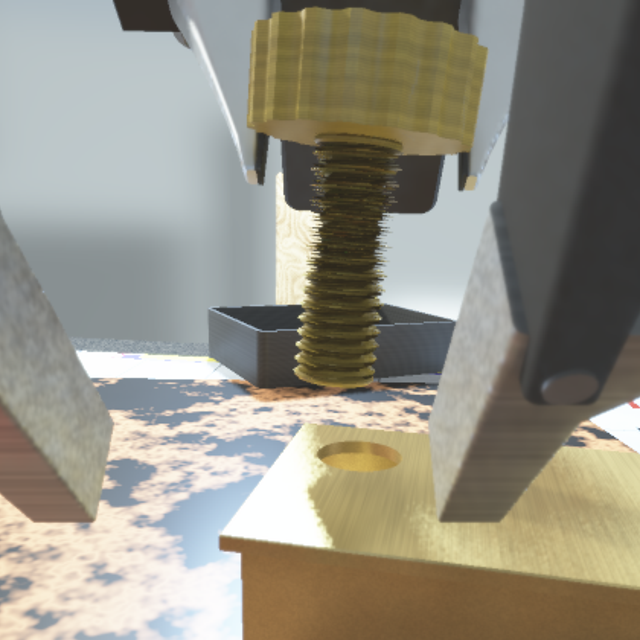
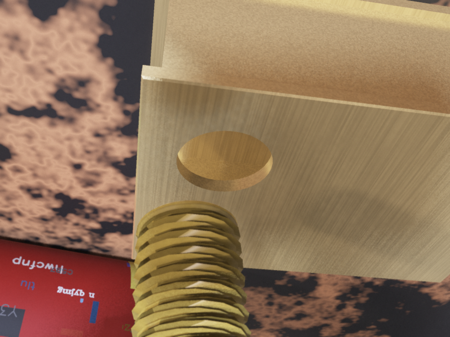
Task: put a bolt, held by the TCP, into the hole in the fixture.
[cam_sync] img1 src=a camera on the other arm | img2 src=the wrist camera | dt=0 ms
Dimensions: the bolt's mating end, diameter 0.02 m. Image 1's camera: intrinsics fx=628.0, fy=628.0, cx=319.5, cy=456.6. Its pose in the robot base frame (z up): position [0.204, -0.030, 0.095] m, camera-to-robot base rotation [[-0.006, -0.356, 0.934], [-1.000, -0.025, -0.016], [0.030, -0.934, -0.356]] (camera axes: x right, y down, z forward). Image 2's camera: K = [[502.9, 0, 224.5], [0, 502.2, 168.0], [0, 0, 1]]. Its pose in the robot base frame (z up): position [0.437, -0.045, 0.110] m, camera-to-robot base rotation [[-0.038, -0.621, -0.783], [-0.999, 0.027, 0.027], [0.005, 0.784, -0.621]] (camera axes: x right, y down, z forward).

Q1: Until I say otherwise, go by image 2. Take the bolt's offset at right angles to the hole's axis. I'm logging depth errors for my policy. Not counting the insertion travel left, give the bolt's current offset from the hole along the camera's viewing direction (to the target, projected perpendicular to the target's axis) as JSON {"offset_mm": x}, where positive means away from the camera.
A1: {"offset_mm": -3}

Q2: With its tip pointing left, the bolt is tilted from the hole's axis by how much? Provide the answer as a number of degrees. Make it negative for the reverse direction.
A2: 4

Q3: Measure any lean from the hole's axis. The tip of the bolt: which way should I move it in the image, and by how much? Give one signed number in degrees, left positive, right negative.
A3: -4°

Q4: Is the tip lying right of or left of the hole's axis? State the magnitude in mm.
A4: Left, 7 mm

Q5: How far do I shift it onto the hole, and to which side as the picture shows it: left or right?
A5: 7 mm to the right
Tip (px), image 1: (333, 377)
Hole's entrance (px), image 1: (359, 455)
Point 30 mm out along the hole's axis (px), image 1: (366, 334)
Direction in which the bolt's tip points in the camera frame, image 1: [-0.10, 0.93, 0.35]
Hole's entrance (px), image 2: (224, 163)
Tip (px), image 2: (187, 227)
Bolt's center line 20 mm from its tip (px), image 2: (191, 328)
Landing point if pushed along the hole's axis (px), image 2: (191, 153)
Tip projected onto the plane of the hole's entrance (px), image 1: (330, 449)

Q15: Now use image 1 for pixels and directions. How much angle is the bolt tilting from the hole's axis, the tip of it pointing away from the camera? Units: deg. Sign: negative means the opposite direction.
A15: 0

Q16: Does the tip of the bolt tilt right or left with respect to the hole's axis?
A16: Left
